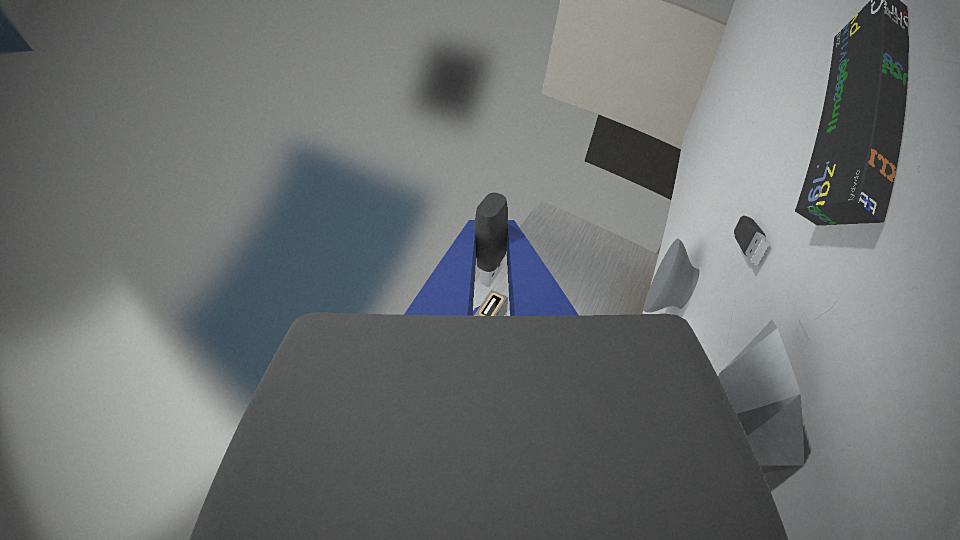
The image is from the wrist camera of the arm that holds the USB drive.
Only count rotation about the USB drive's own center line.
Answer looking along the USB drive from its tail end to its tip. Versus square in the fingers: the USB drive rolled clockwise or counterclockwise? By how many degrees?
clockwise, 29.0 deg
